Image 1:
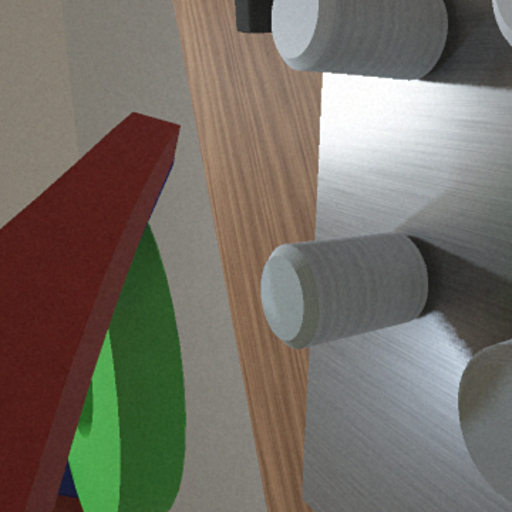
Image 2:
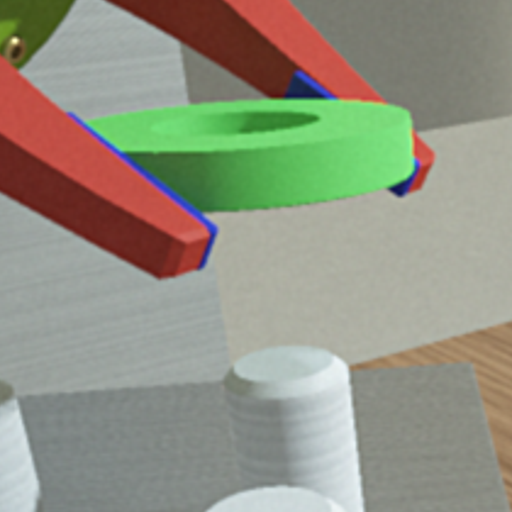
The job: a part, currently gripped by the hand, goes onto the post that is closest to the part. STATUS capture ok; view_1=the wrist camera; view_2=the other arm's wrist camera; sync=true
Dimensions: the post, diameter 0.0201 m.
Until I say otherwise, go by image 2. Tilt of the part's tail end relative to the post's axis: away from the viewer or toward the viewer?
away
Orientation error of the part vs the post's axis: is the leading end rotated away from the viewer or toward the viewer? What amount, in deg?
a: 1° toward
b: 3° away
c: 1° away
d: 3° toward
d
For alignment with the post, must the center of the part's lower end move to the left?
no
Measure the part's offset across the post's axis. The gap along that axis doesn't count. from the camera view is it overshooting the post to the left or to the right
to the left
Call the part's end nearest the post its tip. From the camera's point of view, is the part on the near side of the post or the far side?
The far side.
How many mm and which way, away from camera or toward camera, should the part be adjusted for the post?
2 mm toward the camera.
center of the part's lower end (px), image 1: [127, 339]
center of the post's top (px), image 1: [280, 297]
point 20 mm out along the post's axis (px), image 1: [179, 316]
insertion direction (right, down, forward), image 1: [0.80, -0.03, 0.59]
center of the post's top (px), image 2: [283, 363]
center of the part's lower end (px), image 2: [244, 177]
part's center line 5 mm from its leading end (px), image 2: [239, 143]
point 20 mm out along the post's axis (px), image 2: [267, 240]
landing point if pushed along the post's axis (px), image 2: [270, 361]
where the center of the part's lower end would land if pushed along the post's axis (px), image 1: [286, 308]
